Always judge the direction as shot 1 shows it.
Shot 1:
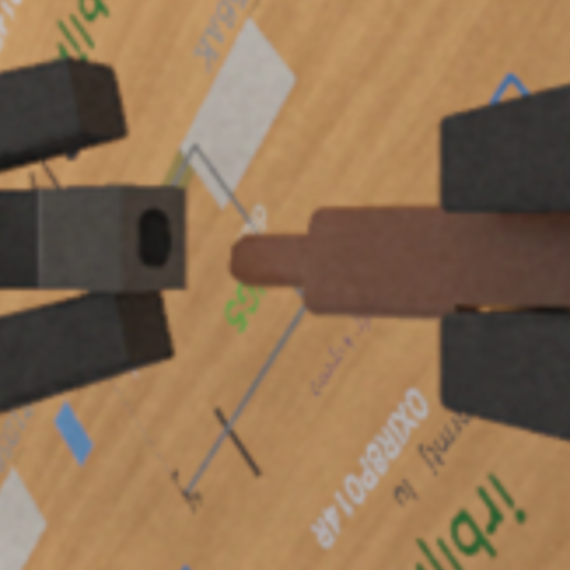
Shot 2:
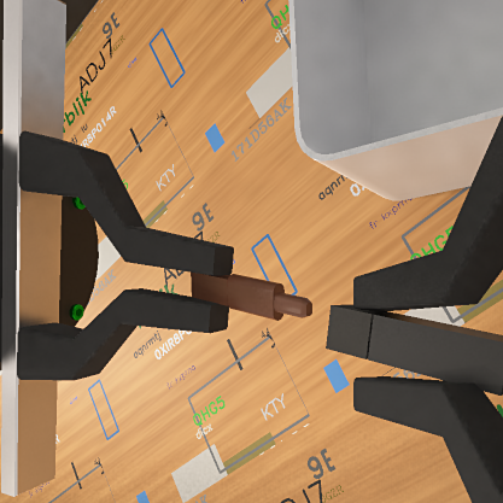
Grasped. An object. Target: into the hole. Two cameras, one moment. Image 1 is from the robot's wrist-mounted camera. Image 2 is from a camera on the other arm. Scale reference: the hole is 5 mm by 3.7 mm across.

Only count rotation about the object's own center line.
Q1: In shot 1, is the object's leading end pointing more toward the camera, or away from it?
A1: Away
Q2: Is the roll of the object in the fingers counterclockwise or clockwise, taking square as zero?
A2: Clockwise
